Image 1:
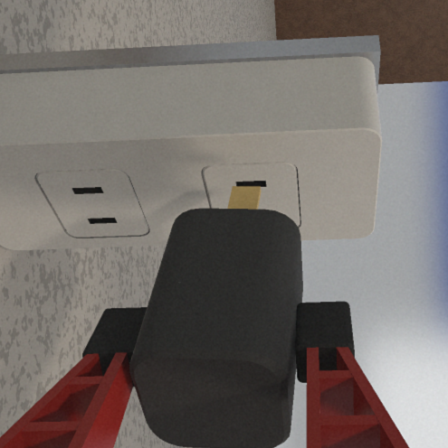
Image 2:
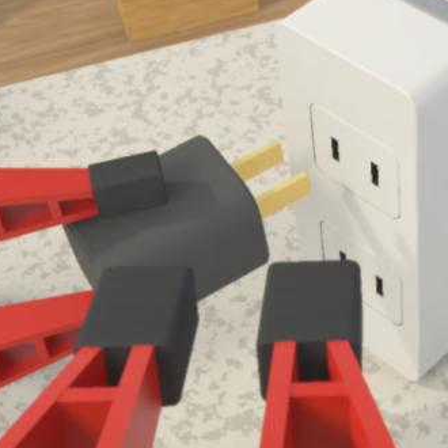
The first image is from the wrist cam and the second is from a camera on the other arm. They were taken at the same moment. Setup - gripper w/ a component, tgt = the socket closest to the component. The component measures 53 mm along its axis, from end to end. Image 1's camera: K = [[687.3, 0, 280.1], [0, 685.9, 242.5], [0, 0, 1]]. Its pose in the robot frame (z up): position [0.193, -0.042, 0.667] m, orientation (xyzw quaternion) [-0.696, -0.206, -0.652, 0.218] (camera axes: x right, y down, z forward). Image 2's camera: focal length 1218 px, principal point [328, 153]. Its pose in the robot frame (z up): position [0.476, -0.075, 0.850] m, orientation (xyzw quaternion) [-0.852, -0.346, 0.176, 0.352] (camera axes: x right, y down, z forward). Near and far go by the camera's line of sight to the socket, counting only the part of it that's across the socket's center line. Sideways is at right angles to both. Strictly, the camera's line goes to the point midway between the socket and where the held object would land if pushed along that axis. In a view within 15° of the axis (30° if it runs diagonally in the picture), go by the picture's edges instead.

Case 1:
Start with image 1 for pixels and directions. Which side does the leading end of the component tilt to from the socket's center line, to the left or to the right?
Right

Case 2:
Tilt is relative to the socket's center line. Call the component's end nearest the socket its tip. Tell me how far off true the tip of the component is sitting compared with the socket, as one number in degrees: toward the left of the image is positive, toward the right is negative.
-6°

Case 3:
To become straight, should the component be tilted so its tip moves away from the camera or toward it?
It should be tilted so its tip moves toward the camera.

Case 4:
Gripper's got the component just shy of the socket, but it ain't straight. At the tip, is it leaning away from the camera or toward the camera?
Away

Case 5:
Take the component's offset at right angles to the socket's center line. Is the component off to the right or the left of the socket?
It's off to the left.

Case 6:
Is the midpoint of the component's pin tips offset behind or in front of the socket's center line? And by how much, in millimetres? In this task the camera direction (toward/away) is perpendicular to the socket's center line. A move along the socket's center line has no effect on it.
In front, 10 mm

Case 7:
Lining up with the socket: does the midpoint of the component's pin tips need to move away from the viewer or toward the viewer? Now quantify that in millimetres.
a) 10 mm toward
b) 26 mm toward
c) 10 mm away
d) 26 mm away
c

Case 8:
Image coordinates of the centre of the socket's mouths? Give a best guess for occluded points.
[253, 200]

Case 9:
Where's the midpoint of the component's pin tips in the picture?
[249, 209]

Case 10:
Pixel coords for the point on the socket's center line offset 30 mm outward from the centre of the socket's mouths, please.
[250, 306]

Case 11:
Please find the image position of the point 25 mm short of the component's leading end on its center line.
[234, 289]

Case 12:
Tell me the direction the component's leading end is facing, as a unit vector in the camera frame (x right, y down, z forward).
[0.09, -0.68, 0.73]

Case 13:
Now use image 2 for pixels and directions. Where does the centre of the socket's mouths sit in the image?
[354, 161]

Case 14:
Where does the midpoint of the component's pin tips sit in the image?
[295, 165]

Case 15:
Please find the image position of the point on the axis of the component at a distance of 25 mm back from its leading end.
[202, 215]

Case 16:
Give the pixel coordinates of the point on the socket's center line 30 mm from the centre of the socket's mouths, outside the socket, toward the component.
[262, 233]

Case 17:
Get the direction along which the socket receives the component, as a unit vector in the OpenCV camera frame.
[0.70, -0.52, 0.49]

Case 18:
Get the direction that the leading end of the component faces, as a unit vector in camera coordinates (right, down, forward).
[0.84, -0.45, 0.30]

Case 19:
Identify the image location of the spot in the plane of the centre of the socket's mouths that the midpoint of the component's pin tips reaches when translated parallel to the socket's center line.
[325, 142]

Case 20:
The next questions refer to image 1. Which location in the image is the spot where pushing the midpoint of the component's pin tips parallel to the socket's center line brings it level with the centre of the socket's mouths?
[250, 175]

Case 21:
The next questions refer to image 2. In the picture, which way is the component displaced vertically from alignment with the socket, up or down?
Up

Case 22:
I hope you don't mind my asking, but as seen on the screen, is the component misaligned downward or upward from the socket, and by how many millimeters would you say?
Upward, 8 mm

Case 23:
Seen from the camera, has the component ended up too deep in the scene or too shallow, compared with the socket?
Too deep
